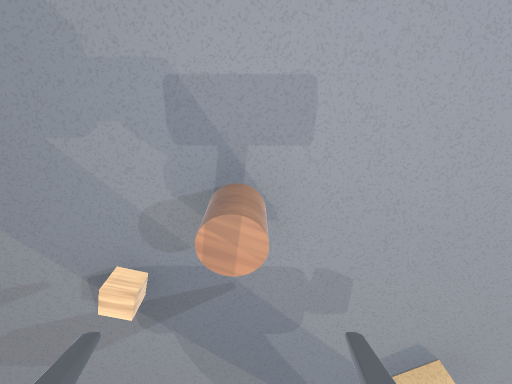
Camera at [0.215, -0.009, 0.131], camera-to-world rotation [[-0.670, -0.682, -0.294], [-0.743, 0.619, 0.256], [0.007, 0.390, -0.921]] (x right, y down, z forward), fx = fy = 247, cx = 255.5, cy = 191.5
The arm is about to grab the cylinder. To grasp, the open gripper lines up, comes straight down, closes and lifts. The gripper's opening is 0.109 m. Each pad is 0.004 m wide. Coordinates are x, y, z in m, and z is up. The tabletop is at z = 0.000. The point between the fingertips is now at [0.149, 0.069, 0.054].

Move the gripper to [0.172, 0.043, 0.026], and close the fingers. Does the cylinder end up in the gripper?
Yes.
